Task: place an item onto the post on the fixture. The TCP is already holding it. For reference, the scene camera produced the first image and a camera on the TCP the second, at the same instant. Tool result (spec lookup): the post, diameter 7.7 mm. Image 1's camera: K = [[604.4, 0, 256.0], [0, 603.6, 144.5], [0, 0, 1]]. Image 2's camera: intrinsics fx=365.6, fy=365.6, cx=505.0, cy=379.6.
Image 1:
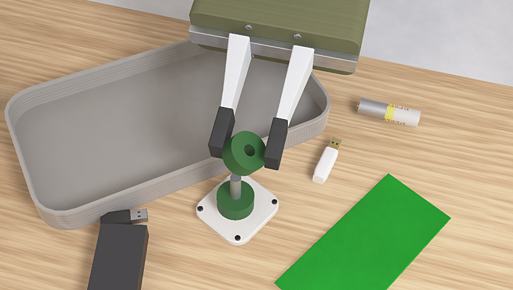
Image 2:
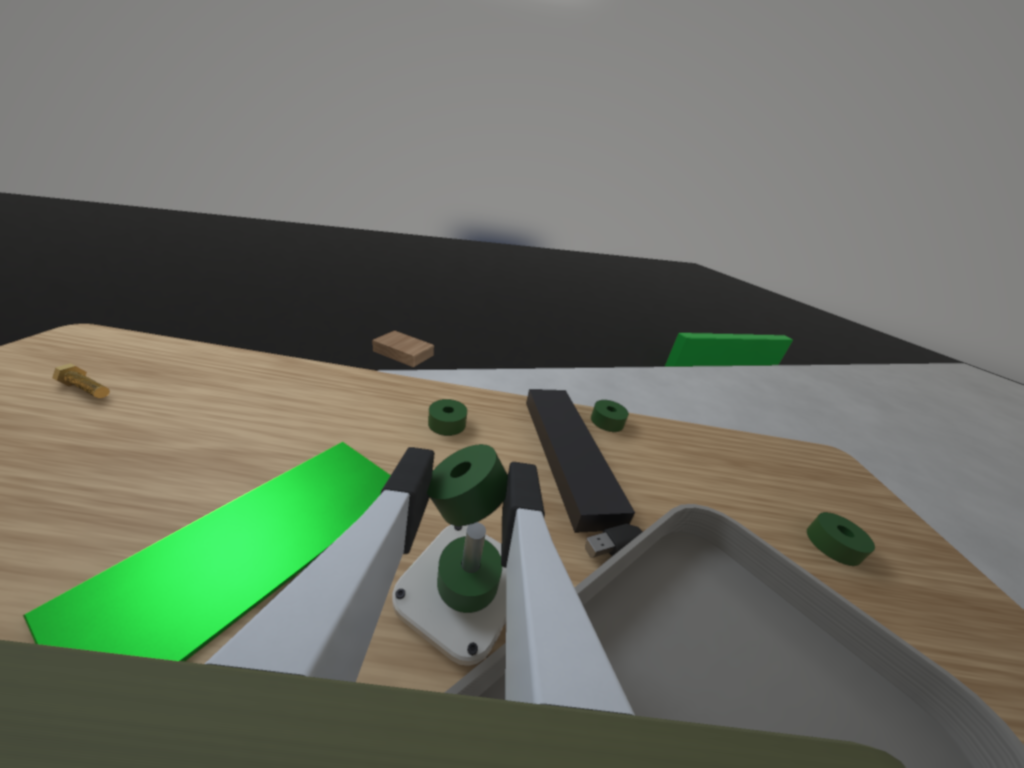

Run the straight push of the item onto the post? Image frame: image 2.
No. Tilt the item's tail end 33 degrees to the right and 5 degrees toward the viewer, pivoting on its lower end. Shift the item 2 mm to the right and 2 mm away from the viewer. Then slide it straight on.
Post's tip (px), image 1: [235, 177]
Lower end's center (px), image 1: [239, 156]
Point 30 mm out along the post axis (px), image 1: [235, 150]
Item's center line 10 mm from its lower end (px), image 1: [247, 151]
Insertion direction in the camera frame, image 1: [-0.03, 0.62, 0.78]
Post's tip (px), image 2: [476, 530]
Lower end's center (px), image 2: [476, 496]
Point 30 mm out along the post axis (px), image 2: [485, 475]
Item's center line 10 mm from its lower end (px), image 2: [464, 475]
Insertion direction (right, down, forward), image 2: [-0.15, 0.86, 0.50]
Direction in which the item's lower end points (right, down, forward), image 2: [0.40, 0.84, 0.36]
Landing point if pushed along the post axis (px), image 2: [470, 534]
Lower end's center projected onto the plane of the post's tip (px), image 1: [239, 175]
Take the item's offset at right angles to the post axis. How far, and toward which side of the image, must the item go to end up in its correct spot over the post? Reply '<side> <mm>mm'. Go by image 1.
left 2mm
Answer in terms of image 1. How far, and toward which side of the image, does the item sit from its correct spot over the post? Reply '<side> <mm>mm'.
right 2mm
